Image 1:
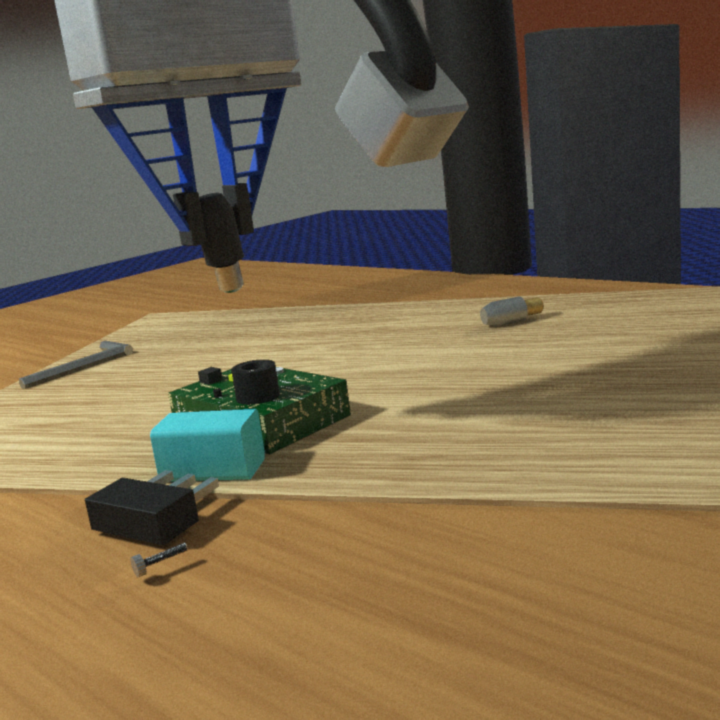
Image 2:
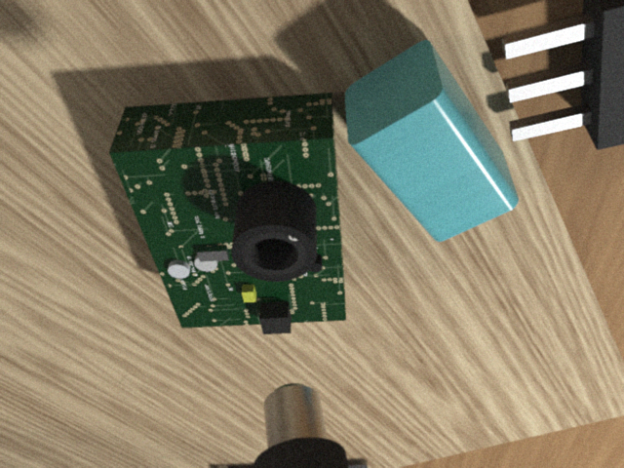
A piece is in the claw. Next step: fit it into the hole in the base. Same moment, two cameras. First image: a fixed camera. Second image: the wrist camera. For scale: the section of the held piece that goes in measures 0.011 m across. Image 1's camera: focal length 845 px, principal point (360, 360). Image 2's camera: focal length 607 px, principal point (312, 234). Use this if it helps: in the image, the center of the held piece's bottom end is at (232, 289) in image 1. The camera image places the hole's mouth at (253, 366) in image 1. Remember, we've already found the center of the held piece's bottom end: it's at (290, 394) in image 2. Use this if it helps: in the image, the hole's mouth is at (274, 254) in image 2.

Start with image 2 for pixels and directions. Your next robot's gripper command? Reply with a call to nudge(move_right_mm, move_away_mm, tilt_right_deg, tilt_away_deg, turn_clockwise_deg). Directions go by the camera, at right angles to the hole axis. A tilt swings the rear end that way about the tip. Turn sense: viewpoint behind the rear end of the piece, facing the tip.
nudge(-4.9, 1.0, -8, 5, 0)
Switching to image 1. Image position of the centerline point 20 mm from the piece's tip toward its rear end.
(221, 246)
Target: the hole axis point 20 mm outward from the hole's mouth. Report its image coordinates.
(246, 324)
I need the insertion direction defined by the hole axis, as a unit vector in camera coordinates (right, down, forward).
[0.11, 0.95, 0.29]
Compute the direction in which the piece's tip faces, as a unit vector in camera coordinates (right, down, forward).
[0.17, 0.89, 0.42]
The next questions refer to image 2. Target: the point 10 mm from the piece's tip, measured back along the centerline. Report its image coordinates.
(297, 441)
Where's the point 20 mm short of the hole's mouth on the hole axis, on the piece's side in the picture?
(270, 324)
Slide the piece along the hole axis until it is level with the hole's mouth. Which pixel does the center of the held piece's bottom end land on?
(294, 252)
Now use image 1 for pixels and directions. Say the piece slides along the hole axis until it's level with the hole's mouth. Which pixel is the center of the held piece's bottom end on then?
(245, 369)
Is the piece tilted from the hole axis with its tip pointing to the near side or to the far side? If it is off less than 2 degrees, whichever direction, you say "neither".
Far side
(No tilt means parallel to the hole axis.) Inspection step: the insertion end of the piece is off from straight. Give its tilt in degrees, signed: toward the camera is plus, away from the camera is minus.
-8°
